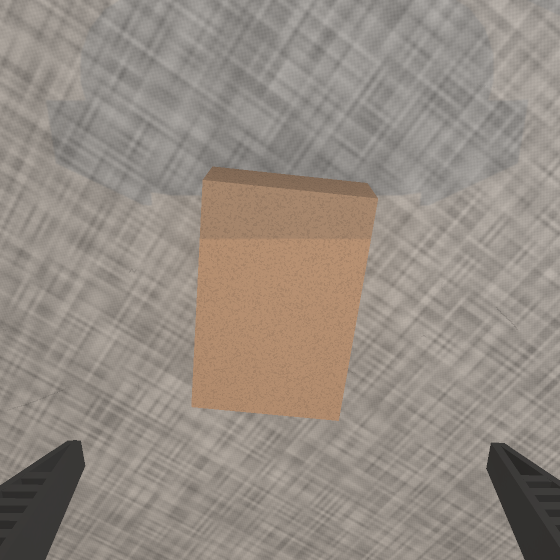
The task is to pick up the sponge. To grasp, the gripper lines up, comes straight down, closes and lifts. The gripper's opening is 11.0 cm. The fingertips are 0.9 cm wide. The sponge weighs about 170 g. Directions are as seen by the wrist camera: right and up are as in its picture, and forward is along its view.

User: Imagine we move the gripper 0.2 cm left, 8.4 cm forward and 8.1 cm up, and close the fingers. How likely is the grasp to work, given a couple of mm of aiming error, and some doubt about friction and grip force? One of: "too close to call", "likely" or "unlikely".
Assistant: likely

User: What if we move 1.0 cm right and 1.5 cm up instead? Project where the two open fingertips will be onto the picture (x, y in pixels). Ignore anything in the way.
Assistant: [118, 398] and [524, 400]

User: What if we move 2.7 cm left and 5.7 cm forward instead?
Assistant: [66, 404] and [356, 405]
